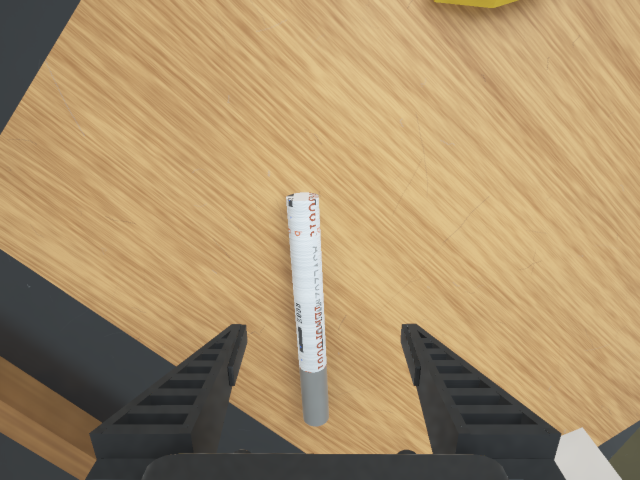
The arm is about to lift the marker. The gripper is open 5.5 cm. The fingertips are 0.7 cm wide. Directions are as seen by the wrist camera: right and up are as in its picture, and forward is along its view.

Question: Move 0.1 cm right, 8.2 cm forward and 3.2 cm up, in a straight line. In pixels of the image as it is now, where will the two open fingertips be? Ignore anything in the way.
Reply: (274, 241) and (372, 241)

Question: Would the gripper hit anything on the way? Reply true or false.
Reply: true

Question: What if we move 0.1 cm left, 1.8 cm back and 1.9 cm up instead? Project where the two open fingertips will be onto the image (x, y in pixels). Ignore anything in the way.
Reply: (233, 284) and (410, 284)

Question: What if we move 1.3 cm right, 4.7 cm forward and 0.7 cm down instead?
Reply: (292, 325) and (407, 325)

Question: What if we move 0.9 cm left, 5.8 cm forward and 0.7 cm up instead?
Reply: (251, 292) and (360, 292)

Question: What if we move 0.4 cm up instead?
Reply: (247, 321) and (400, 321)

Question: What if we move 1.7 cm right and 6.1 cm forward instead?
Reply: (301, 305) and (409, 304)

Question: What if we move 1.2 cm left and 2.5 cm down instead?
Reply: (212, 401) and (366, 401)

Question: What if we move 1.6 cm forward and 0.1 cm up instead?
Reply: (254, 321) and (392, 321)

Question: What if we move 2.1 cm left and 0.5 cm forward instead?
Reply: (193, 329) and (341, 329)
